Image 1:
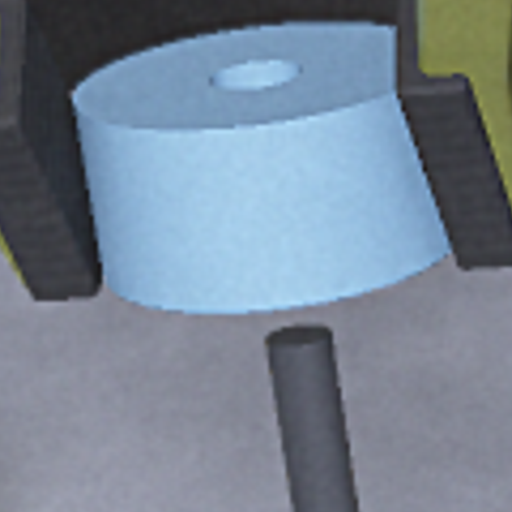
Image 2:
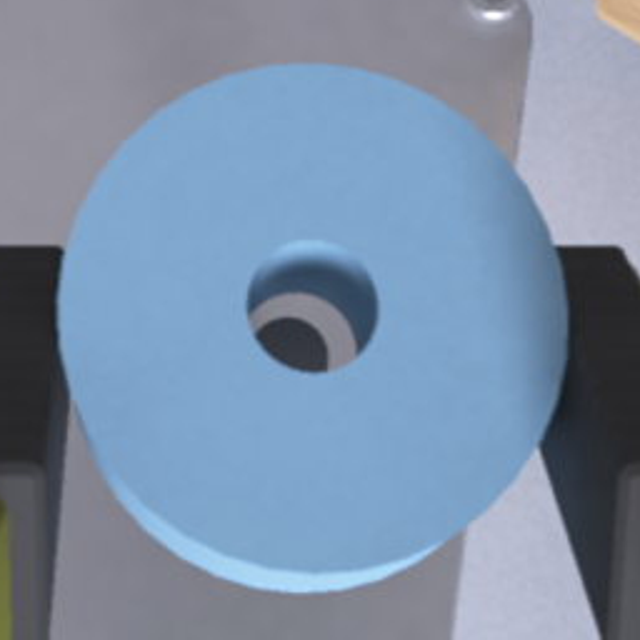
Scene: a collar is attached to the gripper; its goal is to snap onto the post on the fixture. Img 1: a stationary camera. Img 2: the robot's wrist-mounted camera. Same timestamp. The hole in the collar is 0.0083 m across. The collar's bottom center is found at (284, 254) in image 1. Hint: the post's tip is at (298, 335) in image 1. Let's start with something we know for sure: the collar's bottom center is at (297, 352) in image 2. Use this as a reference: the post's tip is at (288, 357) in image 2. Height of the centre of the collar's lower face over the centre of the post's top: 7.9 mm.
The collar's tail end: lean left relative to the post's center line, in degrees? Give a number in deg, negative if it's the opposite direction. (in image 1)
0

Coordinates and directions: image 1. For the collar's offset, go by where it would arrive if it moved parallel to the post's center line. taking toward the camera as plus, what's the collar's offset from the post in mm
+1 mm

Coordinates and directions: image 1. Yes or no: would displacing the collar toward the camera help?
No
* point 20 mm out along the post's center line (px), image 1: (264, 118)
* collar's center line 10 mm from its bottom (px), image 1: (267, 145)
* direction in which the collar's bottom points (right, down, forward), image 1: [0.08, 0.90, 0.42]
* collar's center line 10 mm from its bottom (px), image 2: (306, 325)
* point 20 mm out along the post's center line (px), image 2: (306, 303)
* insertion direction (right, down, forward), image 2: [0.00, 0.39, 0.92]
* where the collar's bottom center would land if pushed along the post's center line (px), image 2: (290, 371)
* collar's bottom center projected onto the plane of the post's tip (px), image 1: (297, 339)
